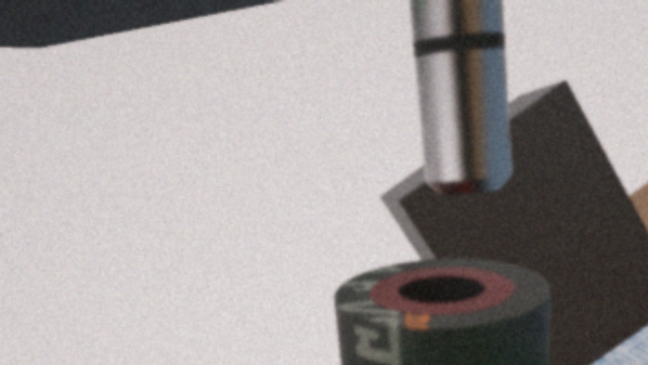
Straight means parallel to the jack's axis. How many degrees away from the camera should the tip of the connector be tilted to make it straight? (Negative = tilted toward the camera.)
8°
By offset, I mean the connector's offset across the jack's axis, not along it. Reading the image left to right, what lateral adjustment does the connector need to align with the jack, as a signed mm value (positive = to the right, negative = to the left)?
-2.3 mm
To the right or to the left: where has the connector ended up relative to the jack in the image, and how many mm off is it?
To the right, 2.3 mm
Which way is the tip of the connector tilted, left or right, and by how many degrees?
Right, 3 degrees
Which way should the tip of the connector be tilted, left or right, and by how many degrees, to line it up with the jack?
Left, 3 degrees
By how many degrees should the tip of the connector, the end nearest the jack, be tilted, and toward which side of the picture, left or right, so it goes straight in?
3° to the left
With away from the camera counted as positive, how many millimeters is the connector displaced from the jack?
-1.1 mm
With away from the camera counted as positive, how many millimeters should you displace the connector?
1.1 mm
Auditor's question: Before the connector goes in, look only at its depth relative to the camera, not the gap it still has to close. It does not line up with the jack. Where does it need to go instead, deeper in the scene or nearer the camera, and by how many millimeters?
Deeper in the scene, 1.1 mm
